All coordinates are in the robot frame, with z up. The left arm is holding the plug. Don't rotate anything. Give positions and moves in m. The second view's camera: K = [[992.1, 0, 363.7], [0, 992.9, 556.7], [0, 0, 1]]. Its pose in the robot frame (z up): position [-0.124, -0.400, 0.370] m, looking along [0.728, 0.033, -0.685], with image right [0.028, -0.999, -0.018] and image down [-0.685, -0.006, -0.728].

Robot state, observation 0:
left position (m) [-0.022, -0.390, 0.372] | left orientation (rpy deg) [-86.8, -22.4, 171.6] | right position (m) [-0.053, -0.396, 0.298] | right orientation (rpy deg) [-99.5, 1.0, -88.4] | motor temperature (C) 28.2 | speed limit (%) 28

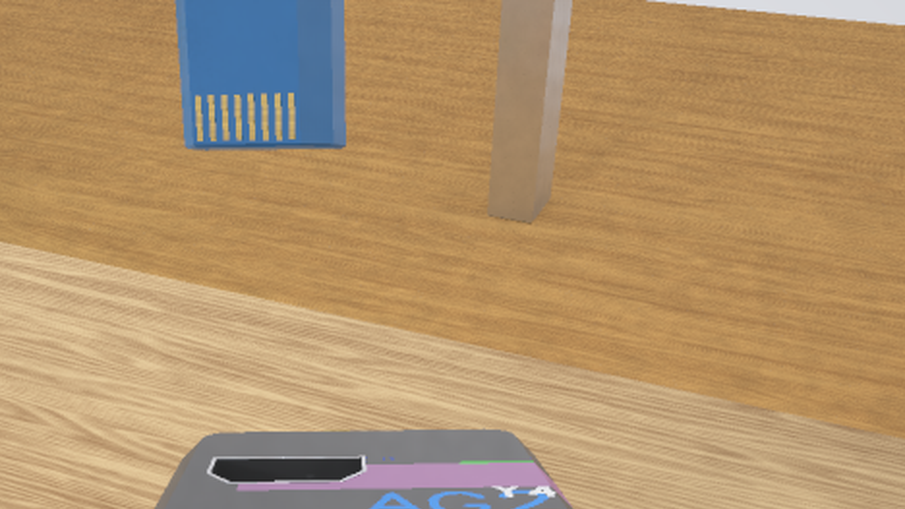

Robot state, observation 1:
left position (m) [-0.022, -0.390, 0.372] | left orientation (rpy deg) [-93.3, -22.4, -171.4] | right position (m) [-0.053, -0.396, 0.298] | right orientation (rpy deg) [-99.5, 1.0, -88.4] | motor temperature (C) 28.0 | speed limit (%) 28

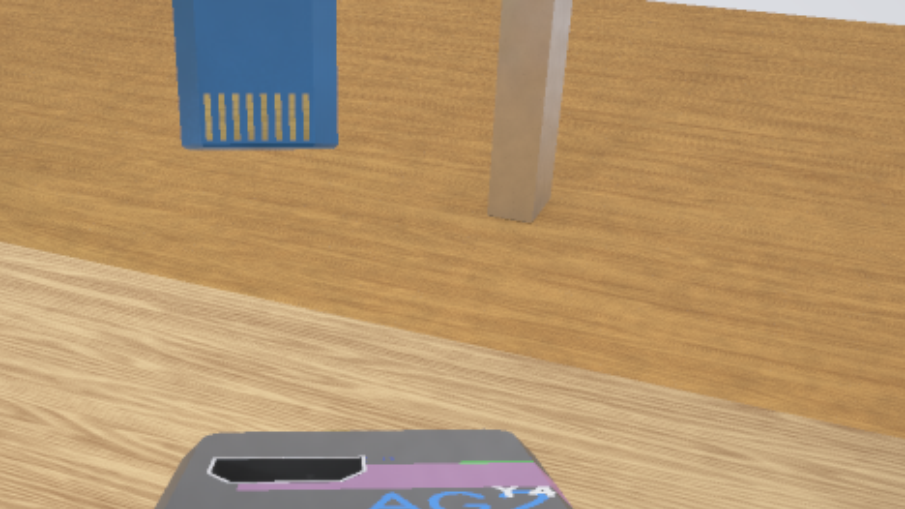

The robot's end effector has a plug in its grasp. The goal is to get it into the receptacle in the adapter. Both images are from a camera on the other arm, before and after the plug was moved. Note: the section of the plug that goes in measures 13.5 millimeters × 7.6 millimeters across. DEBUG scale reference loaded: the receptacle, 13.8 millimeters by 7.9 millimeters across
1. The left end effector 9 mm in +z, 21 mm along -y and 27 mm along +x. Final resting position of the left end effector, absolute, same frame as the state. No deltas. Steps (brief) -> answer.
Now at [-0.022, -0.390, 0.372]
Move by [0.027, -0.021, 0.009]
x: -0.022 + 0.027 = 0.005
y: -0.390 - 0.021 = -0.411
z: 0.372 + 0.009 = 0.381
=> [0.005, -0.411, 0.381]
